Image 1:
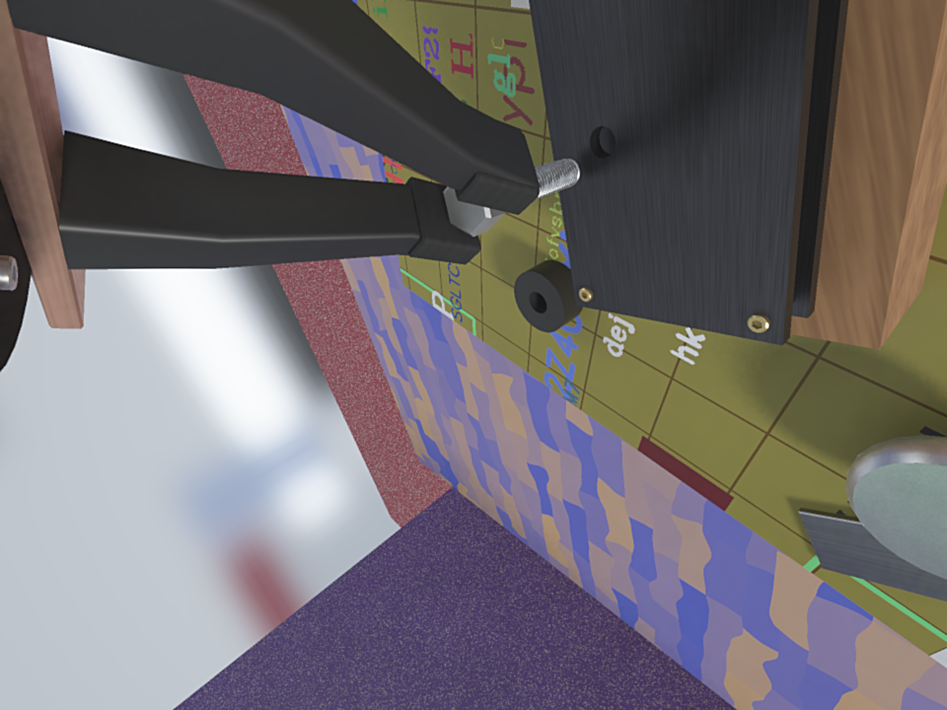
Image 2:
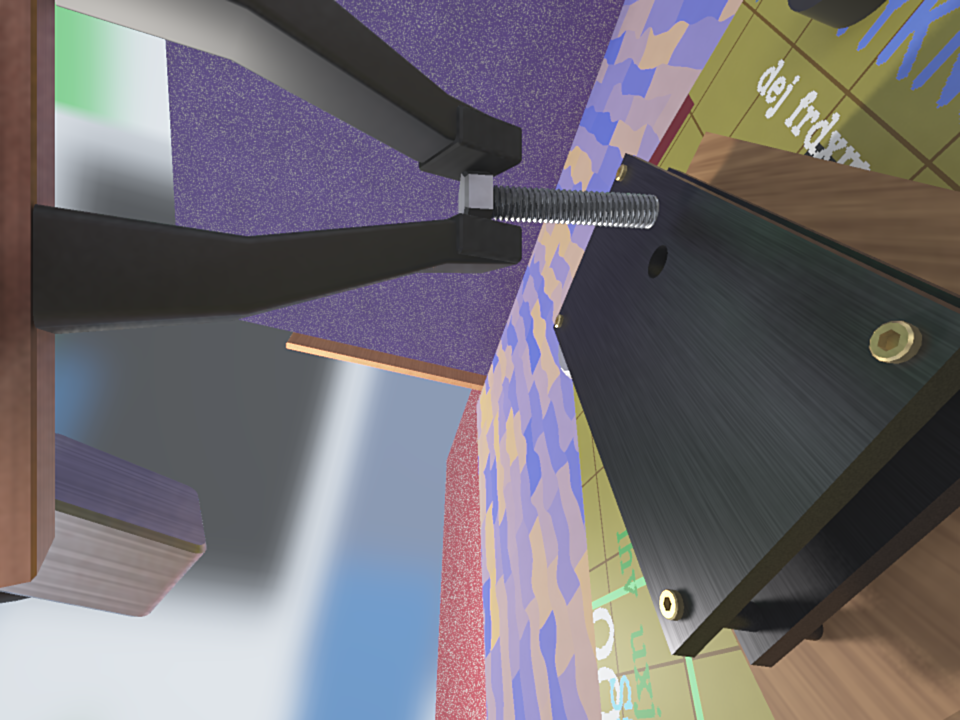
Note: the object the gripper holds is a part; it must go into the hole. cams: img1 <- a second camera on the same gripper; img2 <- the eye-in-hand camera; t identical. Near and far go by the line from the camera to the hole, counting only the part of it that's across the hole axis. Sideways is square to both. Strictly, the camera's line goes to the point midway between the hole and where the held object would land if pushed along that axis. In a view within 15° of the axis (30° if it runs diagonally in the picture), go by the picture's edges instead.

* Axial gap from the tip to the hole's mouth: 4.3 mm
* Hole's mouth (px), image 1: [602, 142]
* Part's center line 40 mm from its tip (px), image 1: [482, 199]
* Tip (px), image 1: [567, 172]

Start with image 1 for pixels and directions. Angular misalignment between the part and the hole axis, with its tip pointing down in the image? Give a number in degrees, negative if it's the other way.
3.5

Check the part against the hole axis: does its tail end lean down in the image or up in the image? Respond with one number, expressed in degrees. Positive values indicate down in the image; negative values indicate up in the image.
-3.5
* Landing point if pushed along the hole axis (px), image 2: [666, 216]

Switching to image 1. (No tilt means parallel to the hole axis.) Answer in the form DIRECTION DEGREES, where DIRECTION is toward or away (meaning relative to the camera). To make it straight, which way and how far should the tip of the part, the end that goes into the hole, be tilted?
toward 12.4

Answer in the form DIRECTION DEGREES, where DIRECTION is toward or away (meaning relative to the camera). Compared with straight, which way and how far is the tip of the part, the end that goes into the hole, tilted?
away 12.4
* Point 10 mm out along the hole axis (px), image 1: [578, 152]
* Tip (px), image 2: [650, 211]
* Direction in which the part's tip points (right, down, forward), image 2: [0.99, 0.00, 0.17]
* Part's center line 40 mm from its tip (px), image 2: [489, 202]
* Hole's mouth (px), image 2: [657, 261]
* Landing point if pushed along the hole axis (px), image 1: [577, 168]
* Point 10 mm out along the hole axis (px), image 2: [620, 251]

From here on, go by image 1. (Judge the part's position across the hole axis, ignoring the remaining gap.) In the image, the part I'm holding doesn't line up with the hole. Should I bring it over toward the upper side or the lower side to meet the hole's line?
upper

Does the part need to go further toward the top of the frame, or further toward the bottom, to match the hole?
Further toward the top

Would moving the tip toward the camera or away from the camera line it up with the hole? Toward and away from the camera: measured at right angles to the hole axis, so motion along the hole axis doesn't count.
Toward

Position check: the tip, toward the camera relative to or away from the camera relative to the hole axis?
Away
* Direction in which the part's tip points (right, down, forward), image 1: [0.63, -0.41, 0.66]

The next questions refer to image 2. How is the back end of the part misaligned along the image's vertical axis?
Tilted down

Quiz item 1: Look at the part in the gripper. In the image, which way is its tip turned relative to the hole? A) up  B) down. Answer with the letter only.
A
